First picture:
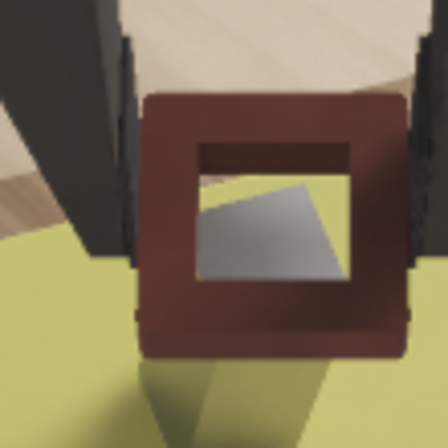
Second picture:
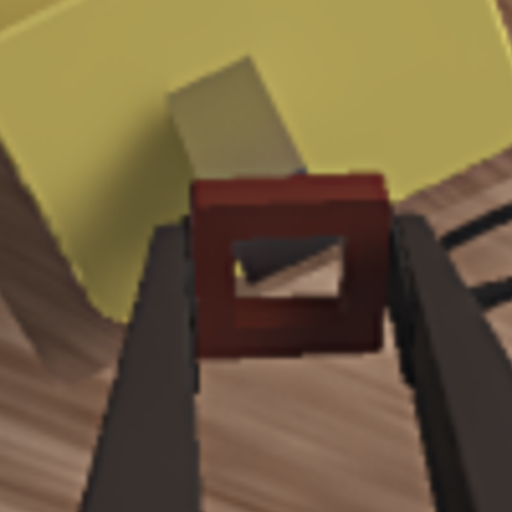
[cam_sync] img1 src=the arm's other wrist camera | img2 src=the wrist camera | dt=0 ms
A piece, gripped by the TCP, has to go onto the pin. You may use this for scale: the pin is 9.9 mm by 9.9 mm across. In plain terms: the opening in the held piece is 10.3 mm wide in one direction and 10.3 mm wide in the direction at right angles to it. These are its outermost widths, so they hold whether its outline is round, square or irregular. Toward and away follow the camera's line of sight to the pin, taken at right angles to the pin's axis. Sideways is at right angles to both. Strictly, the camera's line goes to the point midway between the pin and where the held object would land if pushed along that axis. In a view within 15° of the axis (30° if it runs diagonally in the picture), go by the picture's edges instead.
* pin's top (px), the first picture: (265, 258)
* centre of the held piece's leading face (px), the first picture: (272, 242)
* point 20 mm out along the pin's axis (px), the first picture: (315, 99)
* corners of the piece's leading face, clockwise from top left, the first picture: (144, 126), (403, 126), (406, 362), (138, 361)
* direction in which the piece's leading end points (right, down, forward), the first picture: [0.06, 0.35, 0.93]
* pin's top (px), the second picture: (277, 227)
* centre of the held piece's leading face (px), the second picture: (285, 253)
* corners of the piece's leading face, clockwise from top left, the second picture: (188, 178), (385, 169), (377, 323), (192, 331)
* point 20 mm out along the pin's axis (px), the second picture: (331, 346)
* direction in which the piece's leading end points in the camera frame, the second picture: [-0.01, -0.61, 0.79]
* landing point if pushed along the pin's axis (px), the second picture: (277, 234)
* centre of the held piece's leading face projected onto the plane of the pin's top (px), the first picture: (264, 267)

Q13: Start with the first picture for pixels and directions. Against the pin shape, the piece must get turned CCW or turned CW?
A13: CCW

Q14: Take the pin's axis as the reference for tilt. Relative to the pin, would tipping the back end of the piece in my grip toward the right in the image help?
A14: Yes

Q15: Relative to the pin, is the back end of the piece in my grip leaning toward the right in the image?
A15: No
